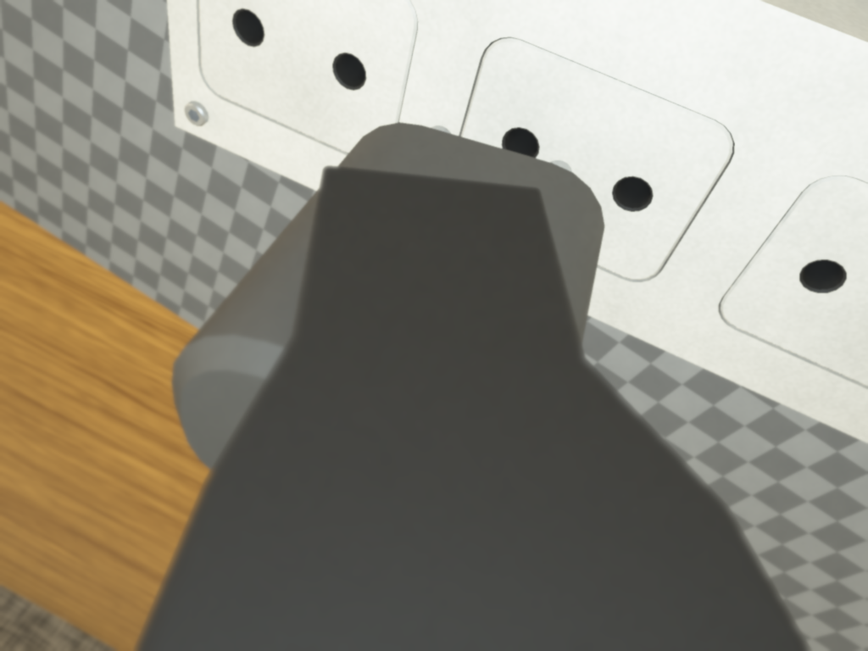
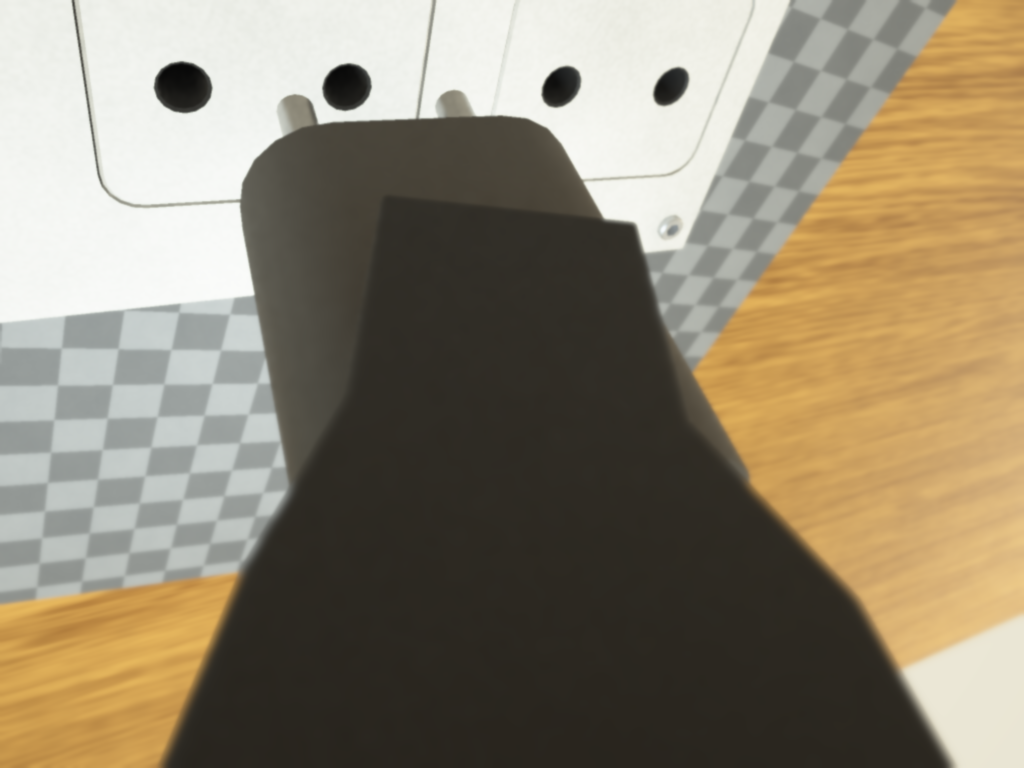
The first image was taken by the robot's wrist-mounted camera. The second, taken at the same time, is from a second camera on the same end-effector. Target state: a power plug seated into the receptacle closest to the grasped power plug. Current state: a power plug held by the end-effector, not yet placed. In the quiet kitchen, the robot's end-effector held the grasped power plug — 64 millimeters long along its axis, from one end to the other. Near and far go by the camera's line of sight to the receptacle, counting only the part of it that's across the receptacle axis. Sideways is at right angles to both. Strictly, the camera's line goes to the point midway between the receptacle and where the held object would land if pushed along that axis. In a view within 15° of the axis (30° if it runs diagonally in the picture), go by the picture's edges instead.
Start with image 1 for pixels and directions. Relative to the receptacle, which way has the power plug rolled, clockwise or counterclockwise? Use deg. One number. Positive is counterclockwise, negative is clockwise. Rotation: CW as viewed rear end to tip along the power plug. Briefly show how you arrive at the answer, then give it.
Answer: Across its tip, its midline runs from (427, 133) to (571, 175)
Matched to the receptacle, that would run from (429, 128) to (569, 181)
So it's rolled about 5° counterclockwise
Answer: 5

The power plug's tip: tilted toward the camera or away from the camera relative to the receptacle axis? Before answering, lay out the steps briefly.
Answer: Tip at (499, 154)
10 mm back along its center line: (484, 184)
If it were straight, that would be at (476, 186)
The difference has a component of 5.3 px toward the camera
At about 5.74 px/mm, that's 5.3 / 5.74 = 0.9 mm
Its rear end leans asin(0.9 / 10) = 5° that way, so its tip points away from the camera
Answer: Away
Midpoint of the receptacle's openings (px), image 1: (575, 169)
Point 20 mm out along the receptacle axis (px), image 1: (539, 239)
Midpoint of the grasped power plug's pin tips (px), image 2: (375, 105)
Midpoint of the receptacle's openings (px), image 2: (268, 87)
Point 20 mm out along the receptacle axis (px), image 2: (315, 181)
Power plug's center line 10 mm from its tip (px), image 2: (393, 155)
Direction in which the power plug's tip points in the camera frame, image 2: [-0.31, -0.76, 0.57]
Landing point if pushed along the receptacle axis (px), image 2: (363, 87)
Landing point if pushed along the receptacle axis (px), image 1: (508, 140)
